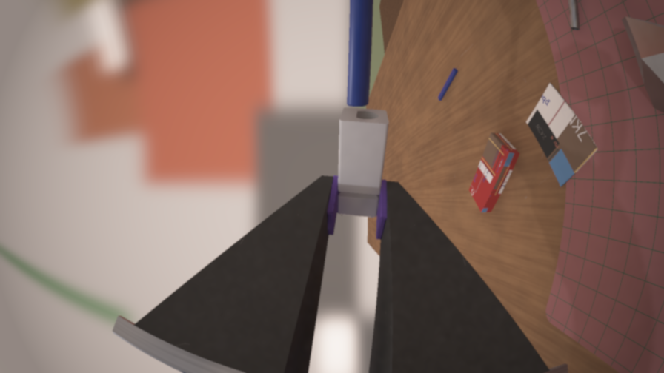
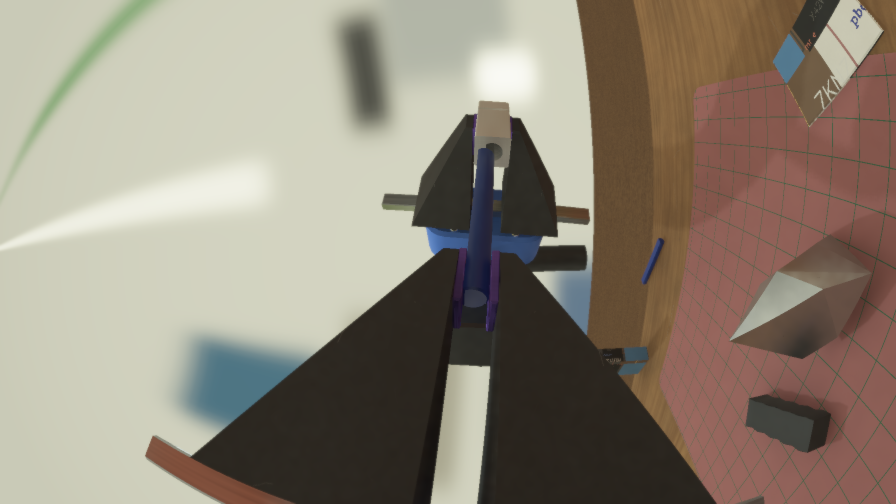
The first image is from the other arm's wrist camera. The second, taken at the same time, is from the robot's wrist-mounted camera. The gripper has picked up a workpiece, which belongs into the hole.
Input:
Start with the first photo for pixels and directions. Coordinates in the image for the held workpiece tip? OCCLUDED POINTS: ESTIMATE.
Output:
(355, 104)
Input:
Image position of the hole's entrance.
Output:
(364, 114)
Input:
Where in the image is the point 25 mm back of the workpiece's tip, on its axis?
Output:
(358, 15)
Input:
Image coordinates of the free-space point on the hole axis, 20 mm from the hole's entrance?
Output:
(368, 44)
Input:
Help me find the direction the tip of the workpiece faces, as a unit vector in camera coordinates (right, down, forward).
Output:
[-0.02, 0.87, 0.50]
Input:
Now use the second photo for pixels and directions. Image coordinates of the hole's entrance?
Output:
(492, 152)
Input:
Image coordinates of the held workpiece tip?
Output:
(484, 156)
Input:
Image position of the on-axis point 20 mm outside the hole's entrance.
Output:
(490, 185)
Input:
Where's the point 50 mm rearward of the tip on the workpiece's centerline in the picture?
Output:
(475, 256)
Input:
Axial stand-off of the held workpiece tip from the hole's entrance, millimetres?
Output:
3.0 mm
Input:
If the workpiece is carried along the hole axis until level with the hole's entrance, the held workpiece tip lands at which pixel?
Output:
(484, 152)
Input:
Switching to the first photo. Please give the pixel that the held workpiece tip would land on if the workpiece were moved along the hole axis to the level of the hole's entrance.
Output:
(354, 114)
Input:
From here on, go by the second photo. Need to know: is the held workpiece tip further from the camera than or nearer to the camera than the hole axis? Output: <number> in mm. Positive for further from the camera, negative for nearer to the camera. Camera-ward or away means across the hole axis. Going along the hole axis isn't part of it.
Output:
0.2
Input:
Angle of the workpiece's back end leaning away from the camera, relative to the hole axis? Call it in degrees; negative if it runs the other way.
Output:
-4
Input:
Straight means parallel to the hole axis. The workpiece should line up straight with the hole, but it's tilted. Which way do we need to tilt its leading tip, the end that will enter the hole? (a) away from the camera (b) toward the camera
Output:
b
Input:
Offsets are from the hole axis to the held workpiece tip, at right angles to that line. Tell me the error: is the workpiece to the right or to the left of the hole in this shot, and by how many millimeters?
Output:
To the left, 2.8 millimeters
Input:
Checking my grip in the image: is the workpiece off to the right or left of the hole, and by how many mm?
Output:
Left, 2.8 mm
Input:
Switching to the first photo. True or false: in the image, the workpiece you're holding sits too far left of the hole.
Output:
True
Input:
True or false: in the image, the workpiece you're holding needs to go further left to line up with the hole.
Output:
False
